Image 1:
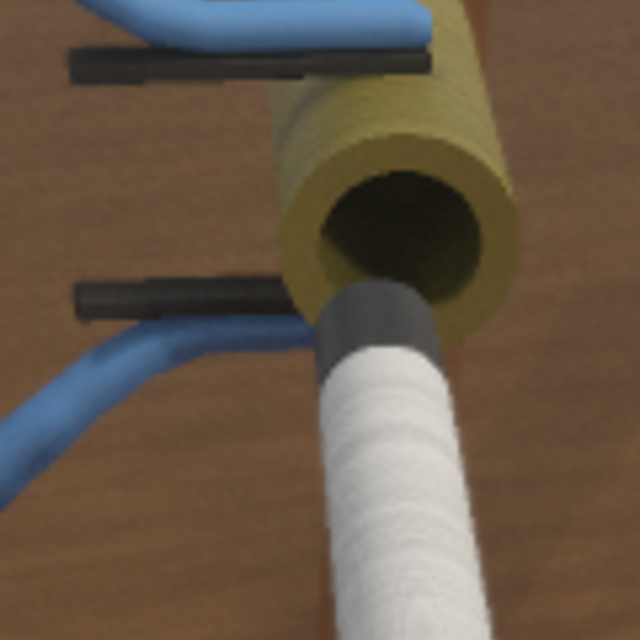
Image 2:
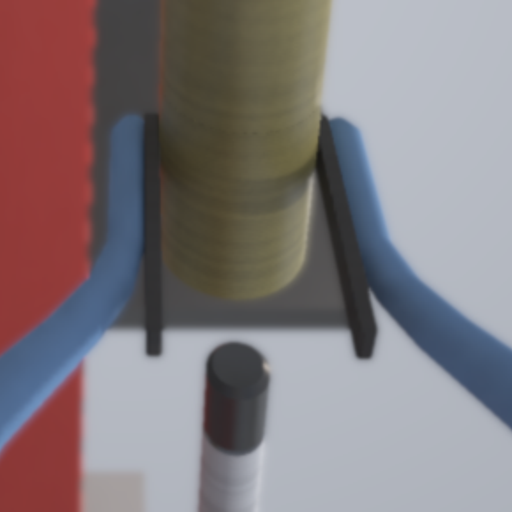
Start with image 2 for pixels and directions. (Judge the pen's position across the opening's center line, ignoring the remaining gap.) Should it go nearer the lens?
No
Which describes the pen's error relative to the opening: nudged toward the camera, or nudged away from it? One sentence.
It's nudged toward the camera.
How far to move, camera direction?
2.7 mm away from the camera.
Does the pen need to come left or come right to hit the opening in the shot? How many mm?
Left, 2.2 mm
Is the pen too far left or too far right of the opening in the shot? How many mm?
Right, 2.2 mm
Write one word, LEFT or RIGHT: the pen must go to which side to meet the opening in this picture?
LEFT
